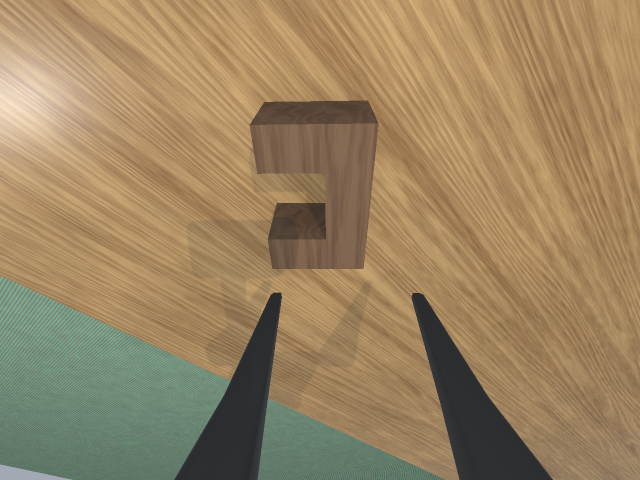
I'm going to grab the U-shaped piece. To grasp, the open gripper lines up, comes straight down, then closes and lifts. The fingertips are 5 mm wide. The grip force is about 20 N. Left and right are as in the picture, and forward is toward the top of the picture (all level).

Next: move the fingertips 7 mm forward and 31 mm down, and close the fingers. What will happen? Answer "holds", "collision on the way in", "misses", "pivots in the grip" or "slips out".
collision on the way in

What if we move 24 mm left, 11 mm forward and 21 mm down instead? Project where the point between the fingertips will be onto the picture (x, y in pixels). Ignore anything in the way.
[296, 248]

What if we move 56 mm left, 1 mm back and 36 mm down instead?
[243, 246]
